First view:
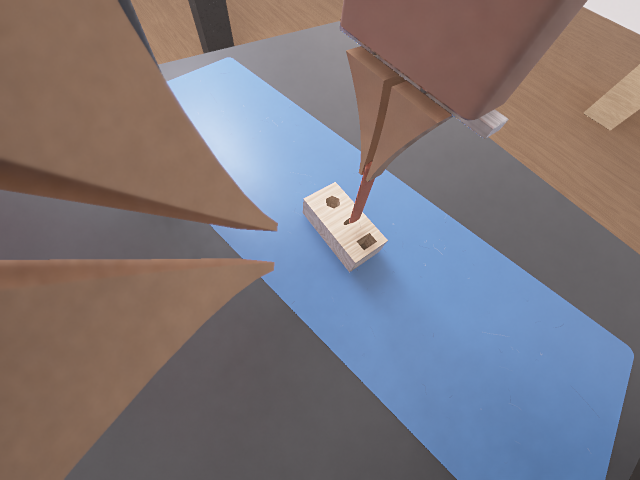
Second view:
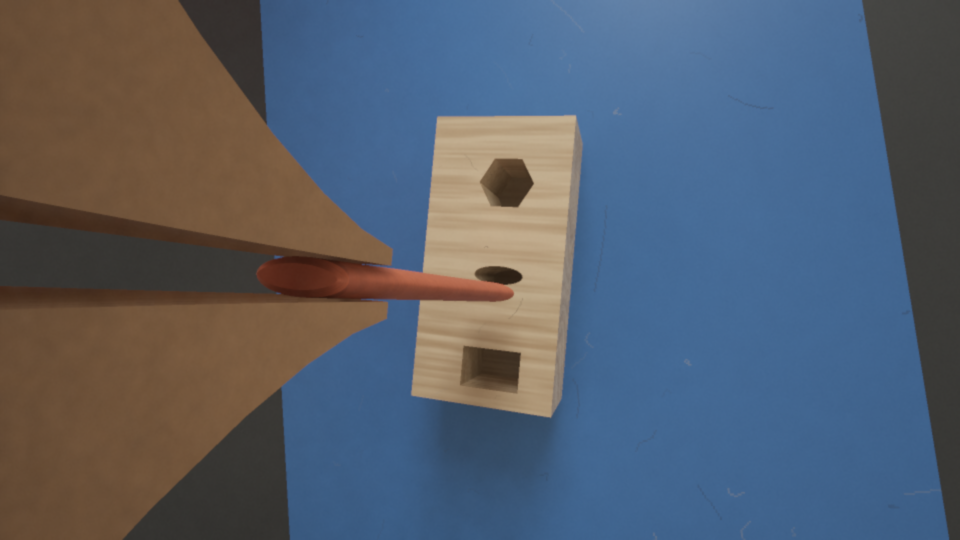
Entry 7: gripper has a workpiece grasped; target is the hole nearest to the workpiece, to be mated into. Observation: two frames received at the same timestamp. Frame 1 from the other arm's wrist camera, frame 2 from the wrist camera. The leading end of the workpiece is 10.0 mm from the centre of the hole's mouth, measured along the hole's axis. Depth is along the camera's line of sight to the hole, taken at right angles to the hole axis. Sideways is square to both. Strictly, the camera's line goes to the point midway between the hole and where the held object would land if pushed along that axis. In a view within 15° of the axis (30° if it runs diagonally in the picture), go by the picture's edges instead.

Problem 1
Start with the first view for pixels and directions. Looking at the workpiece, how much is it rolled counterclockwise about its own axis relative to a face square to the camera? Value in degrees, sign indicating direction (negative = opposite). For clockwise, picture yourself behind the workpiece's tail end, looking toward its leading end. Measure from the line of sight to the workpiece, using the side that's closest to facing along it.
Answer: -33.9
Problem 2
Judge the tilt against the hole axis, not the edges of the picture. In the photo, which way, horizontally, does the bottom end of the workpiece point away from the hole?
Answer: Right
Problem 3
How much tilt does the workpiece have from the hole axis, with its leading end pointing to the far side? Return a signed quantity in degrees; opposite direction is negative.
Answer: 3.0
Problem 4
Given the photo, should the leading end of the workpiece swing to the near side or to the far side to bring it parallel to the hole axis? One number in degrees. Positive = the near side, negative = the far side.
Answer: 3.0
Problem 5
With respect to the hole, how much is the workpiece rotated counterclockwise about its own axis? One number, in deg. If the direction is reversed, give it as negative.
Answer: 0.7
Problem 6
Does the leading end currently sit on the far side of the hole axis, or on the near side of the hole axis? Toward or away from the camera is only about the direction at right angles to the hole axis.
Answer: Near side
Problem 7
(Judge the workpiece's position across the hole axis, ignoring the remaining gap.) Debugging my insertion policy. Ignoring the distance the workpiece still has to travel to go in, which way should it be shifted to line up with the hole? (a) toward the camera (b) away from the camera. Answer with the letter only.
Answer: b
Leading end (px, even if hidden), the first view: (354, 219)
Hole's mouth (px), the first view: (349, 221)
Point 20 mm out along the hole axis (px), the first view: (353, 210)
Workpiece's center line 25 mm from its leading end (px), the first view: (359, 206)
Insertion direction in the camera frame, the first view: [-0.09, 0.45, 0.89]
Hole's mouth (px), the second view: (498, 275)
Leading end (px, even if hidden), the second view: (489, 292)
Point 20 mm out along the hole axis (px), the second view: (481, 271)
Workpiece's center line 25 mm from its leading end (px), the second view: (457, 289)
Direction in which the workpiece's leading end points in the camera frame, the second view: [0.33, 0.07, 0.94]
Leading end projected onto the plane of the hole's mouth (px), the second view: (497, 292)
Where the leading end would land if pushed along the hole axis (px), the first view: (352, 224)
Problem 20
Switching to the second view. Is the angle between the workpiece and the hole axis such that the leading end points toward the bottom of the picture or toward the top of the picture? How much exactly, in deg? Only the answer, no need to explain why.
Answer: Down, 0.6 degrees
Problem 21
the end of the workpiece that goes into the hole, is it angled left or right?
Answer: right
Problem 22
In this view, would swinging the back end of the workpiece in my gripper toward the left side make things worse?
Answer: Yes
